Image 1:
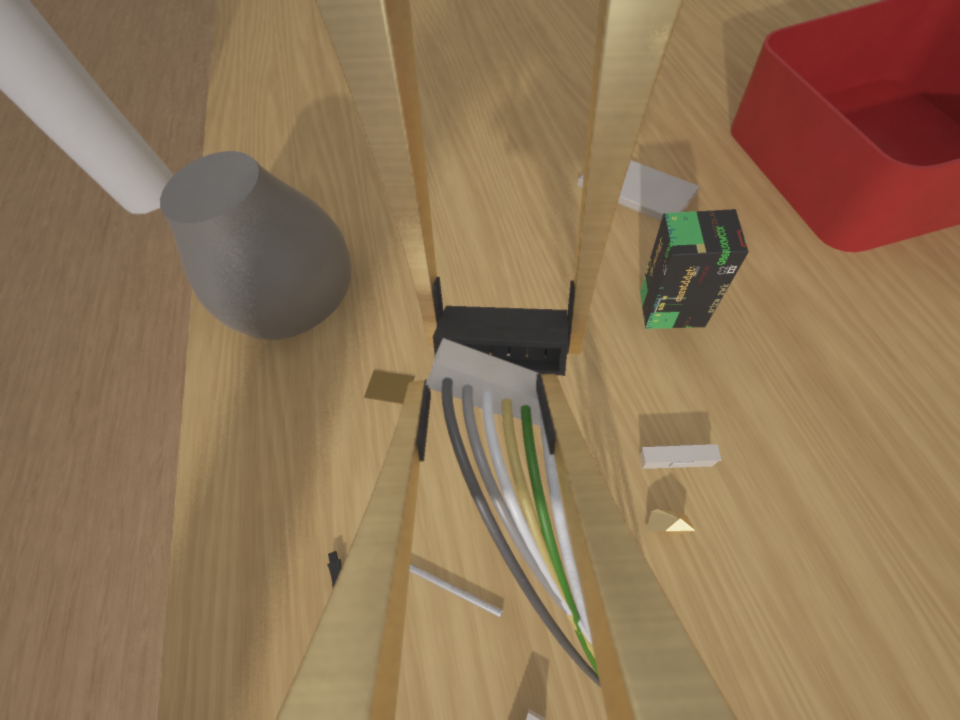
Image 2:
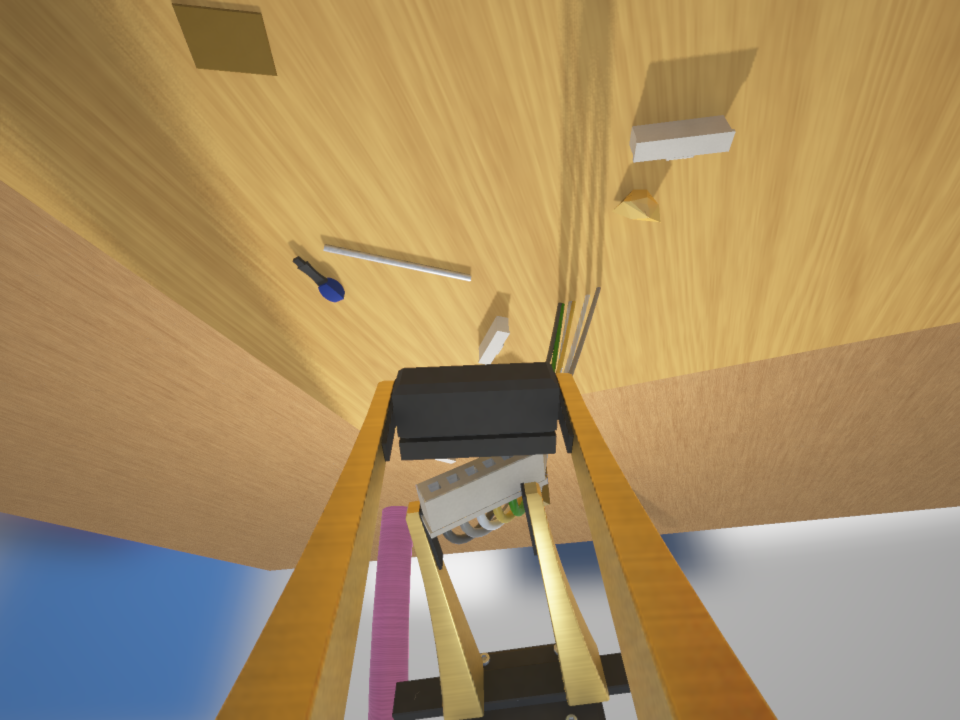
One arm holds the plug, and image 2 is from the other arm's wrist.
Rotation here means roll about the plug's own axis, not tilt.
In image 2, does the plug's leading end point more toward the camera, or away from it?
toward
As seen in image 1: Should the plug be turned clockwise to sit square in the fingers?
no
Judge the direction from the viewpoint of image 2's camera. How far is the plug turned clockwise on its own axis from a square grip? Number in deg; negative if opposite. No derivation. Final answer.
-25
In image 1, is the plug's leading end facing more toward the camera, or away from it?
away
